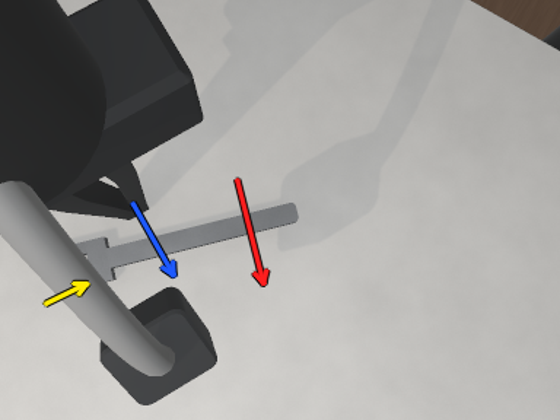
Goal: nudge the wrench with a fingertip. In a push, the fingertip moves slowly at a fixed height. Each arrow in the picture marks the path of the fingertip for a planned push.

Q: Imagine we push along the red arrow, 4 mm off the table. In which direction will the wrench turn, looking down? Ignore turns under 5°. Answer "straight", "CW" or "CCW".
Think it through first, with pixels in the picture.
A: The push goes from (237, 180) to (263, 283).
In the picture, it goes mostly down.
The center of mass is at (171, 243).
The push's line passes right of the center of mass.
Pushing down, right of the center of mass, turns it clockwise.
Answer: CW
